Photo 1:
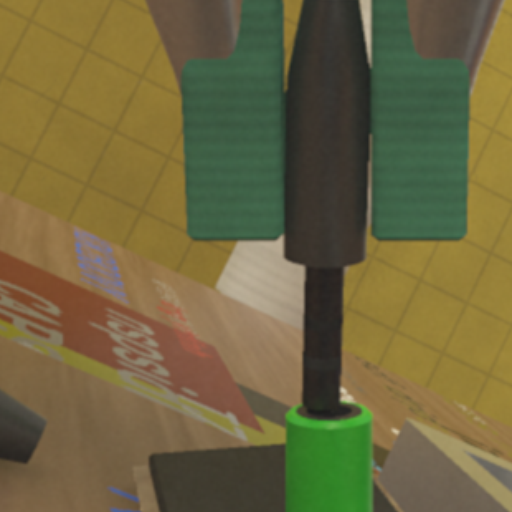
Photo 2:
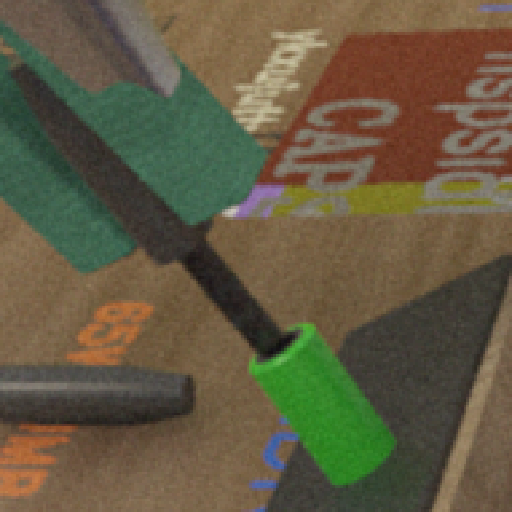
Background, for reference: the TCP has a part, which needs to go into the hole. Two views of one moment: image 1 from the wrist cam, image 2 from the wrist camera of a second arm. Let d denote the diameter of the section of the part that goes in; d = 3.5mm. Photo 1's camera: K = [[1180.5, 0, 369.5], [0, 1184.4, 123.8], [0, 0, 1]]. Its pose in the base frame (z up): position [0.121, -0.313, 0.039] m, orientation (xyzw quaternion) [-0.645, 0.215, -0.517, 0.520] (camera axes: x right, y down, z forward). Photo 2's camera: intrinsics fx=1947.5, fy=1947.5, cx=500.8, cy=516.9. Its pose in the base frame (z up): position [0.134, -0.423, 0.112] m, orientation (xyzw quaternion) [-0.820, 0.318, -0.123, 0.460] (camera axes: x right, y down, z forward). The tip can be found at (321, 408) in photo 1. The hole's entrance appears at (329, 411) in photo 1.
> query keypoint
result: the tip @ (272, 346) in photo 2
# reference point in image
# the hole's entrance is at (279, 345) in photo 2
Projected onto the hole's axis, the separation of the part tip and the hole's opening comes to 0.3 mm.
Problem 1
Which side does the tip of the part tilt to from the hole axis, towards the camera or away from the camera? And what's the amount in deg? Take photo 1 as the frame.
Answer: away, 6°
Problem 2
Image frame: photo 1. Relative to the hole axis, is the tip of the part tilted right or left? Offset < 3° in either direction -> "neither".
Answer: neither
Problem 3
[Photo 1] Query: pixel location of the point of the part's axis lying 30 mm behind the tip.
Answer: (329, 74)
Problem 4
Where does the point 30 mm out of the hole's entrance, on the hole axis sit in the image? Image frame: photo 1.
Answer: (330, 75)
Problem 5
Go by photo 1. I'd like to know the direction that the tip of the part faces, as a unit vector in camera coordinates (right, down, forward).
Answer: [-0.03, 0.99, 0.16]
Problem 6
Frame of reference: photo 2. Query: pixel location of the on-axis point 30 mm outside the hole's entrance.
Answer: (95, 93)
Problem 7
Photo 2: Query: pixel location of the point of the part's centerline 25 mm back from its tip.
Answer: (110, 152)
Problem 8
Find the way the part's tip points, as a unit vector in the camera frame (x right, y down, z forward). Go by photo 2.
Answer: [0.54, 0.68, 0.49]
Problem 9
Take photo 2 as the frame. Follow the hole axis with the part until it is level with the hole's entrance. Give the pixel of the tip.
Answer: (273, 348)
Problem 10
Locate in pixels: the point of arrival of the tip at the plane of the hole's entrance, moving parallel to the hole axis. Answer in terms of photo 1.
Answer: (321, 411)
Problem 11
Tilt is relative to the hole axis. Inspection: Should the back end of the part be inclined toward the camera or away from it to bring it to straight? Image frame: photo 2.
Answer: The back end should be inclined 6° away from the camera.
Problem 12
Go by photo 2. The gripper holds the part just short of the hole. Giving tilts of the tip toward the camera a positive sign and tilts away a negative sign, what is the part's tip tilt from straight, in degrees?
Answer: -6°
